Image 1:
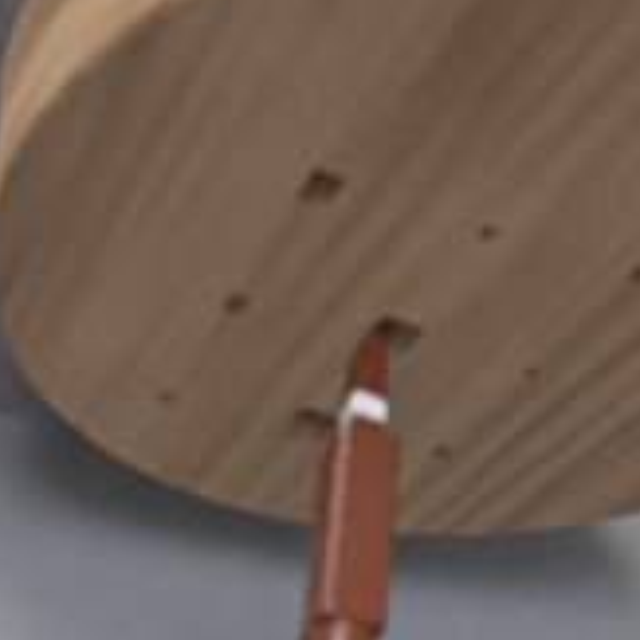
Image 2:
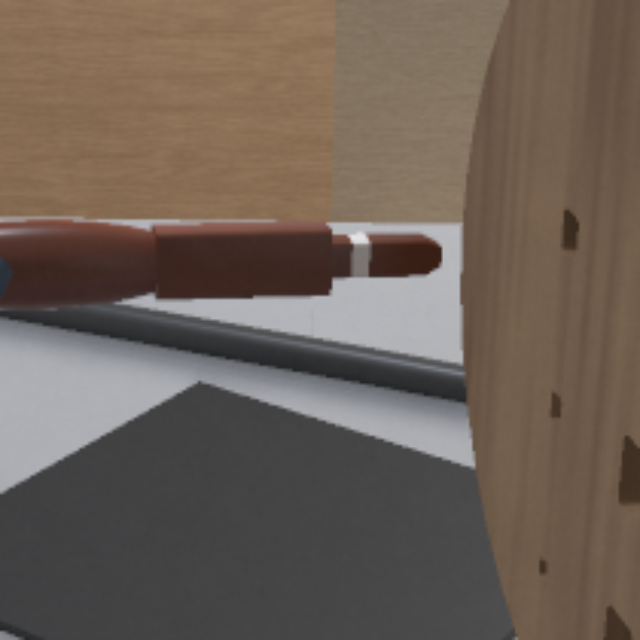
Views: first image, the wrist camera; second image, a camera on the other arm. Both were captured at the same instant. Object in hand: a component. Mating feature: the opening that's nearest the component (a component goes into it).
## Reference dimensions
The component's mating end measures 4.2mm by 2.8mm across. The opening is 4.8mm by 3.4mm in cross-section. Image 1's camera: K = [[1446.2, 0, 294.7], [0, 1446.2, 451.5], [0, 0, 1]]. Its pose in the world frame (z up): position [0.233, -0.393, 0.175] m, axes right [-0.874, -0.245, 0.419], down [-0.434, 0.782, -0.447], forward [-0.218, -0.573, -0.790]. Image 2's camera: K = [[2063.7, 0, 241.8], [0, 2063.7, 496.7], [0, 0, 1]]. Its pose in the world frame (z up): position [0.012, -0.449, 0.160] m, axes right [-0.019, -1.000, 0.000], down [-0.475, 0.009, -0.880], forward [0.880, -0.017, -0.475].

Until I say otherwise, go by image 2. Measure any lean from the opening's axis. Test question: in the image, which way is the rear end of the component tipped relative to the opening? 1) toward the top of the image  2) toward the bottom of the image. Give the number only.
1
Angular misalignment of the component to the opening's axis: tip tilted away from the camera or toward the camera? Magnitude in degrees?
toward, 8°
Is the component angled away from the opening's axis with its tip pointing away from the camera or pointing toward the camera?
toward
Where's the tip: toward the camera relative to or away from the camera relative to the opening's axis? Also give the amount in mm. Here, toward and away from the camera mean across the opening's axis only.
toward, 4 mm
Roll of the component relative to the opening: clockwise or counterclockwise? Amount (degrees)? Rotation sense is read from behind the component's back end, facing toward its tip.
counterclockwise, 9°
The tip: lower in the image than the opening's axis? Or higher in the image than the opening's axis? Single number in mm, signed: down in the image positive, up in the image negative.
+1
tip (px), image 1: (370, 341)
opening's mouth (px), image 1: (320, 188)
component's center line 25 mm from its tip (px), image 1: (346, 595)
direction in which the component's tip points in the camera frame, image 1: [0.10, -0.82, 0.57]
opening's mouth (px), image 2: (570, 233)
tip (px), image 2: (439, 255)
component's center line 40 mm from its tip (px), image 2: (37, 264)
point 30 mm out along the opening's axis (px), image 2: (298, 268)
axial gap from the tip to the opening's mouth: 16 mm
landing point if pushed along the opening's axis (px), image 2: (586, 236)
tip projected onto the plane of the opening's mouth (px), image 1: (360, 191)
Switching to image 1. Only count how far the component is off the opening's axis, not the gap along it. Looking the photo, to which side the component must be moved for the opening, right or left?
Left
